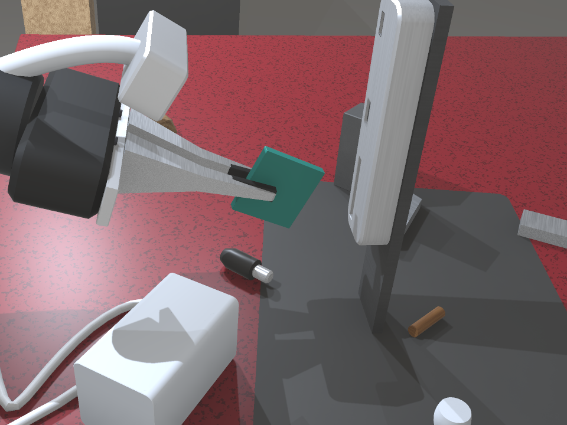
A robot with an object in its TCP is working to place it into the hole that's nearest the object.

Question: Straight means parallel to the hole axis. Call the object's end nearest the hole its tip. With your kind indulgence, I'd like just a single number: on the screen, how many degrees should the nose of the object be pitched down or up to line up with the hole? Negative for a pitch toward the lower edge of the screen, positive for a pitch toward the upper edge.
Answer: +18°

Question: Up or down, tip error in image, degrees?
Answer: Down 18°

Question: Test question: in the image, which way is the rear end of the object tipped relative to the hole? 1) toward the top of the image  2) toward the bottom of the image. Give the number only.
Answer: 1

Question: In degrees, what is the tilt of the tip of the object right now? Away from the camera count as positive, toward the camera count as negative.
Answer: +20°

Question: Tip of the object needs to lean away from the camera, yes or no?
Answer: No

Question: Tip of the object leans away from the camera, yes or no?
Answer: Yes

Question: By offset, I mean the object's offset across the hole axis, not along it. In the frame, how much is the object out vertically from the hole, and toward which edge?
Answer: 6.5 mm, toward the bottom edge

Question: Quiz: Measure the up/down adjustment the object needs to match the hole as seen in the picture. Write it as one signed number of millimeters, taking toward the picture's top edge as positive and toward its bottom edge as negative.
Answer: +6.5 mm

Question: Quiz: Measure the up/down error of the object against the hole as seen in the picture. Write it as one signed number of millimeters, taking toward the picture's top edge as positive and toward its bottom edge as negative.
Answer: -6.5 mm
